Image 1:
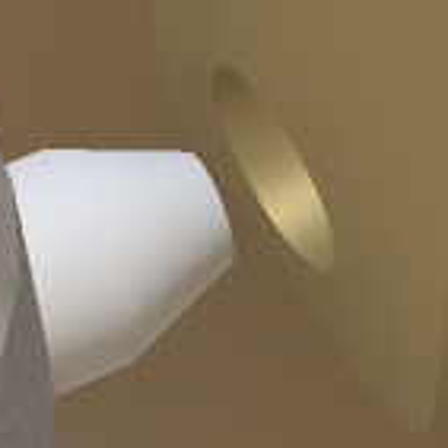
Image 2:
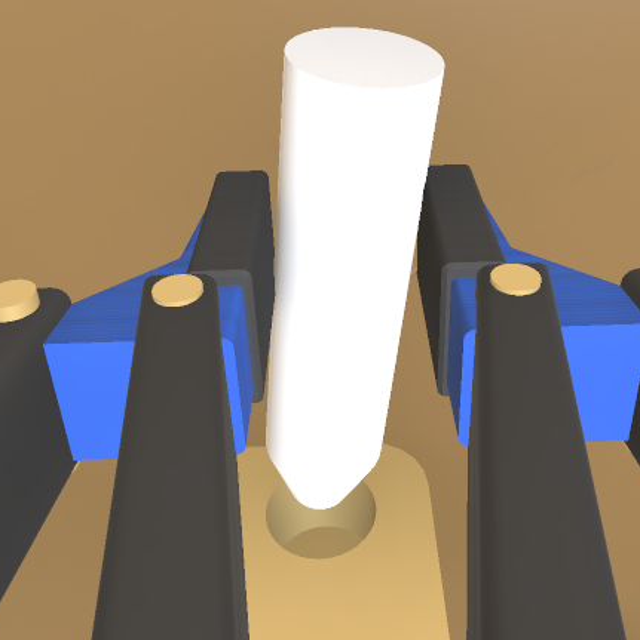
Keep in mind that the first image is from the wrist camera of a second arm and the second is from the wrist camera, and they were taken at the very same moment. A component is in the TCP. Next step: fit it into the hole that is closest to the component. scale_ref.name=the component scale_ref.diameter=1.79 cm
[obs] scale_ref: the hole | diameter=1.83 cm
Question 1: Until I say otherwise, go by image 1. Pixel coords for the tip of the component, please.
(209, 207)
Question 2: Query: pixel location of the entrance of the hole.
(273, 169)
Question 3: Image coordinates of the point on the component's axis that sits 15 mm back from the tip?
(37, 278)
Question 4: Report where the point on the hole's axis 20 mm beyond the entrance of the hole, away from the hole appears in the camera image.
(59, 292)
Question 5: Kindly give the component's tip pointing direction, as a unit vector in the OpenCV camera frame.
[0.90, -0.41, 0.18]
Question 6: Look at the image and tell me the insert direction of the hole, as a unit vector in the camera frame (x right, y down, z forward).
[0.84, -0.52, 0.15]
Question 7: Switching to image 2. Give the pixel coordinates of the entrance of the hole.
(321, 510)
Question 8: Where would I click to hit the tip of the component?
(319, 484)
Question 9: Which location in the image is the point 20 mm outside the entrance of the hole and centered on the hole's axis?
(315, 421)
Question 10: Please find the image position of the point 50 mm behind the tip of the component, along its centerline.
(346, 228)
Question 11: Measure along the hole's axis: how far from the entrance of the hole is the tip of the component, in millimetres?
6.1 mm
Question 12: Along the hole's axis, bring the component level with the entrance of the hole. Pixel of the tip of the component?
(320, 509)
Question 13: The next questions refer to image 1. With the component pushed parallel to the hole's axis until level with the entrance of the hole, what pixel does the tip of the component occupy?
(273, 170)
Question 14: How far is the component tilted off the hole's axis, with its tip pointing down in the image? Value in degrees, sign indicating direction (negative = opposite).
+7
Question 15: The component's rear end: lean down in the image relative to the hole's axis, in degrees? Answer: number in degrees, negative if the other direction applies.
-7
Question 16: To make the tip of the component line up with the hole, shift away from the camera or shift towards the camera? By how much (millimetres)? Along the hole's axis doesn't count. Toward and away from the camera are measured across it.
0.0 mm
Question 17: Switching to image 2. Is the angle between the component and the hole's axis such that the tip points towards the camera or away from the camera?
away
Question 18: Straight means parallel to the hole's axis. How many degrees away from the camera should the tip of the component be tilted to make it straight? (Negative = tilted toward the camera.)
-4°
